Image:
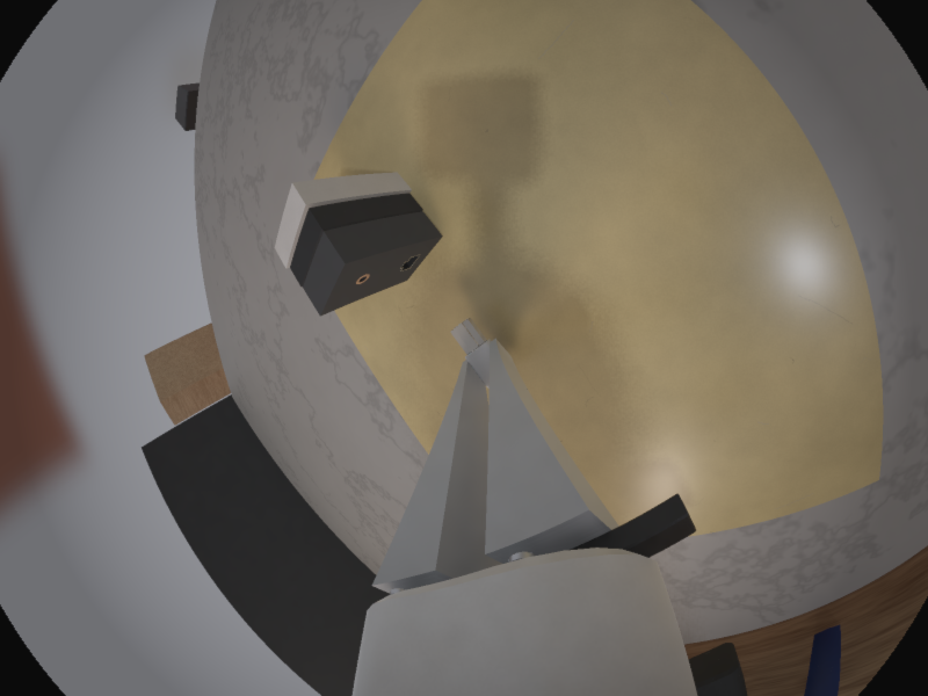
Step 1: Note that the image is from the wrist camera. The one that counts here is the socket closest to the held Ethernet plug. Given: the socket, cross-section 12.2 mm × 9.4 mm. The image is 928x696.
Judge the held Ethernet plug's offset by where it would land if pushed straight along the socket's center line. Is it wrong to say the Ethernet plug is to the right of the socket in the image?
No
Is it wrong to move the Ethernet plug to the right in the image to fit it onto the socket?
Yes
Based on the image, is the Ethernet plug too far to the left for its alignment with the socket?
No
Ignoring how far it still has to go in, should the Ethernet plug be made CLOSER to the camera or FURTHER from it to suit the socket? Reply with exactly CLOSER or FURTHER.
FURTHER
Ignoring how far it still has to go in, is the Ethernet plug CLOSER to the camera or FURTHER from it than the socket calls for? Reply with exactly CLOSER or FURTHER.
CLOSER
